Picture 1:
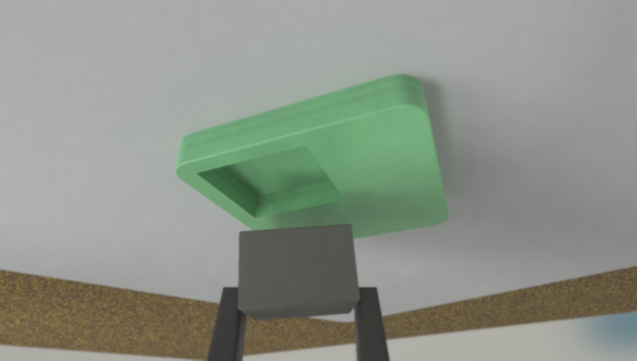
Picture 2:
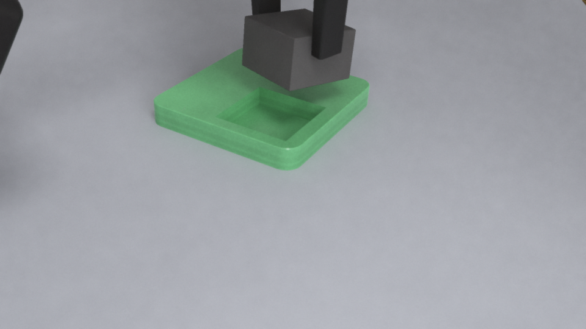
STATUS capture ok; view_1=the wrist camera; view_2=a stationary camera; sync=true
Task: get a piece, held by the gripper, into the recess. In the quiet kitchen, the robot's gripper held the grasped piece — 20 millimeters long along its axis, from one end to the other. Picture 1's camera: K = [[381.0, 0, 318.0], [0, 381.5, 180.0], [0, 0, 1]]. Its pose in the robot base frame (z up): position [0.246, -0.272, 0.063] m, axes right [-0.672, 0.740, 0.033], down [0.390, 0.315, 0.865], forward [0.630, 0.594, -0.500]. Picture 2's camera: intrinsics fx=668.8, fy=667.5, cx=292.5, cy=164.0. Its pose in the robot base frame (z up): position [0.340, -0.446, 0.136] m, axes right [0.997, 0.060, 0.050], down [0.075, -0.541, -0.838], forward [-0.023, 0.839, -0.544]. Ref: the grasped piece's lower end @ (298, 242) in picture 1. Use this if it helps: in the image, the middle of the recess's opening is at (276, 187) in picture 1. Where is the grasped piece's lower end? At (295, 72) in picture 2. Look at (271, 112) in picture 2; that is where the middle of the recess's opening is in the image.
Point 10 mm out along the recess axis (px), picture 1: (275, 219)
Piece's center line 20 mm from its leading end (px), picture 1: (301, 310)
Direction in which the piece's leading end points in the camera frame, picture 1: [-0.07, -0.90, 0.42]
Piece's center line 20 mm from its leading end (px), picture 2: (300, 23)
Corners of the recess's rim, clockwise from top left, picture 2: (214, 116), (259, 86), (326, 107), (285, 141)
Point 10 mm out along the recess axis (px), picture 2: (272, 89)
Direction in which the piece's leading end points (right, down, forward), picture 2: [-0.09, 0.88, 0.47]
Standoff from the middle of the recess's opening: 11 mm
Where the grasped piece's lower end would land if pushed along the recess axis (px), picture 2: (293, 96)
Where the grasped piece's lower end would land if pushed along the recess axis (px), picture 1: (297, 210)

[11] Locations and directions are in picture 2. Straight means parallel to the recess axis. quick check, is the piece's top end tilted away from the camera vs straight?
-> yes

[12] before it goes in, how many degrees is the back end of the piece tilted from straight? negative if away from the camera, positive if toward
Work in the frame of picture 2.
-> -5°

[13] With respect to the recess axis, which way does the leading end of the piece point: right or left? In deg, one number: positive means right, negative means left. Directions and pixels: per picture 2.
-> -2

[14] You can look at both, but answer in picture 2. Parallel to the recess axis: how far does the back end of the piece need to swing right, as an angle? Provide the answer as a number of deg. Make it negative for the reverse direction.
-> -2

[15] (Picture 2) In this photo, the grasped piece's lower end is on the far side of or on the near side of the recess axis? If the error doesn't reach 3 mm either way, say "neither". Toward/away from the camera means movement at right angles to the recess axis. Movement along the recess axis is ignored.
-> Far side

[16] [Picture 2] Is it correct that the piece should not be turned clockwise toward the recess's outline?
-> Yes

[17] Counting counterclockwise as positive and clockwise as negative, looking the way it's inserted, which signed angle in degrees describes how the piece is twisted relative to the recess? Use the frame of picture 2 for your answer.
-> -21°

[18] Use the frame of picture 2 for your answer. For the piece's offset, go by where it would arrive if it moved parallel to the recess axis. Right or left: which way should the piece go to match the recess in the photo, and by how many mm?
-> Left, 9 mm

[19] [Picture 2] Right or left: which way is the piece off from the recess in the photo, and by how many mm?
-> Right, 9 mm

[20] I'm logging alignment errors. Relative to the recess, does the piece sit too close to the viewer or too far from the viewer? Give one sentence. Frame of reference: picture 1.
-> It sits too far from the viewer.
